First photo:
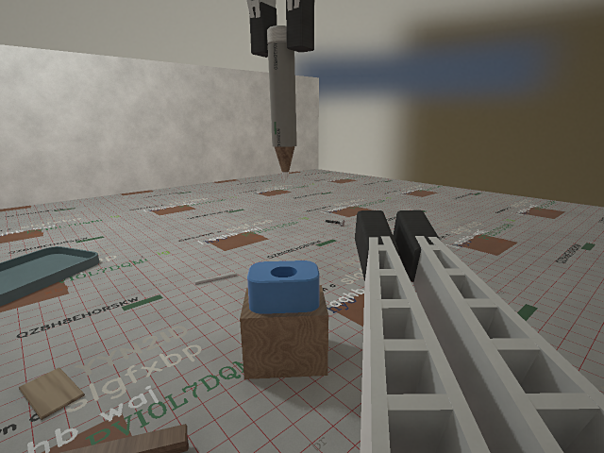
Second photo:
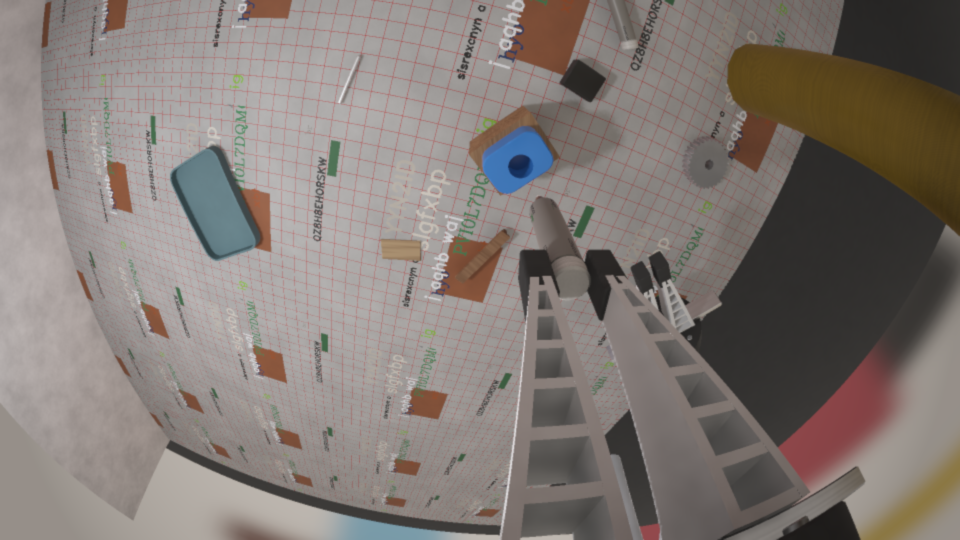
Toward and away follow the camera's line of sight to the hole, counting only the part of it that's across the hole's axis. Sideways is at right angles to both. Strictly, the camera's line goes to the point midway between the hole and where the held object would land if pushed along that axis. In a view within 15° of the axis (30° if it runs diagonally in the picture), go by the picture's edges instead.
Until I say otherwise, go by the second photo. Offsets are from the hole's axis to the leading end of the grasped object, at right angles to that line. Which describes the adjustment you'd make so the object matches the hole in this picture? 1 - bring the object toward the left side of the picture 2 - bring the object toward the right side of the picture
1

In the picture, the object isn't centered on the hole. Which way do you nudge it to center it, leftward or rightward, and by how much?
Leftward, 3 mm
